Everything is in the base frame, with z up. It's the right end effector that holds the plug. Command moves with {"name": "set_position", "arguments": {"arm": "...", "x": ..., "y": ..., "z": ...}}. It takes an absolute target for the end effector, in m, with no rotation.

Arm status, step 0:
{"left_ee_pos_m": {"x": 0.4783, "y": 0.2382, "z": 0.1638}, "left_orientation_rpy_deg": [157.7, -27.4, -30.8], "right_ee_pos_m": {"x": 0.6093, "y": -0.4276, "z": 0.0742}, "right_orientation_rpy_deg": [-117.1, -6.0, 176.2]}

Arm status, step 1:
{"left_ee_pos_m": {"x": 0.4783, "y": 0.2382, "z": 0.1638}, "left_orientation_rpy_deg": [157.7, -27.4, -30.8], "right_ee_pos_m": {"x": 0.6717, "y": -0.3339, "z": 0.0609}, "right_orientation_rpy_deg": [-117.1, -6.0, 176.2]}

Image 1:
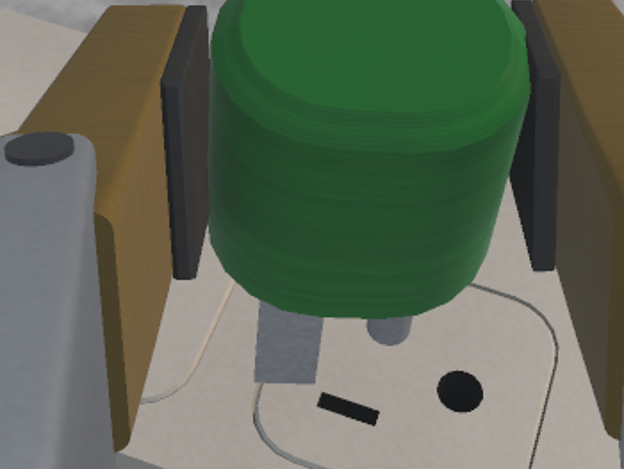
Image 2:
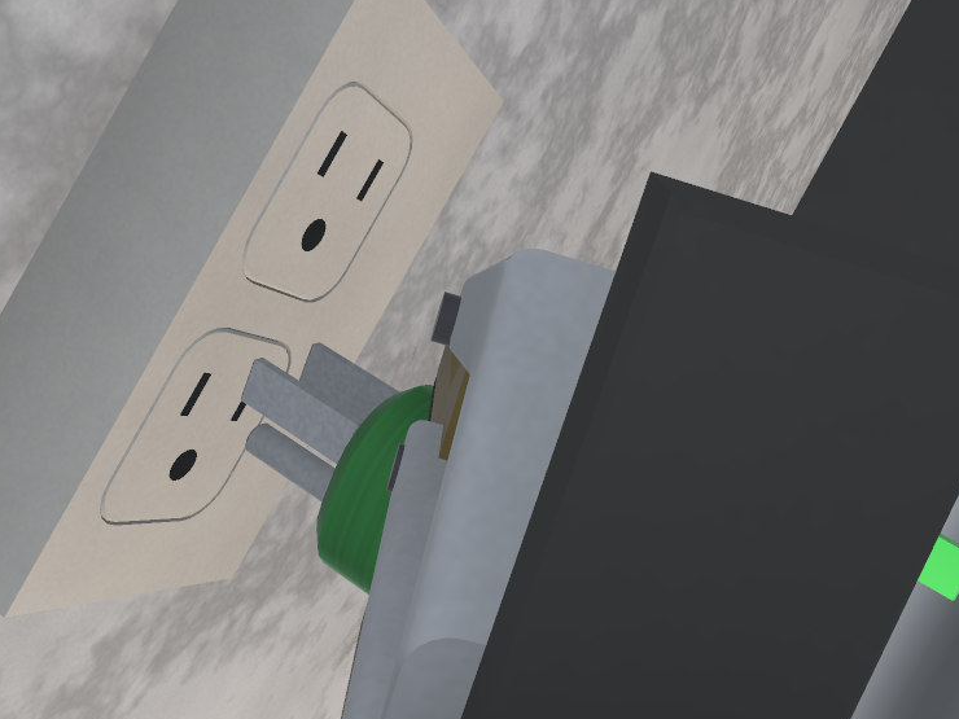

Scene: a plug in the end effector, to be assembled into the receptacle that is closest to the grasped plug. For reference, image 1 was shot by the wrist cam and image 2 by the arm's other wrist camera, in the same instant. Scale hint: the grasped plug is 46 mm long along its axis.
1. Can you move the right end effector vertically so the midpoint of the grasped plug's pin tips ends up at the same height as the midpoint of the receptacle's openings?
{"name": "set_position", "arguments": {"arm": "right", "x": 0.6717, "y": -0.3339, "z": 0.0532}}
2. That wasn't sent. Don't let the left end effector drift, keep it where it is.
{"name": "set_position", "arguments": {"arm": "left", "x": 0.4783, "y": 0.2382, "z": 0.1638}}
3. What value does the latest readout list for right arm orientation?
[-117.1, -6.0, 176.2]
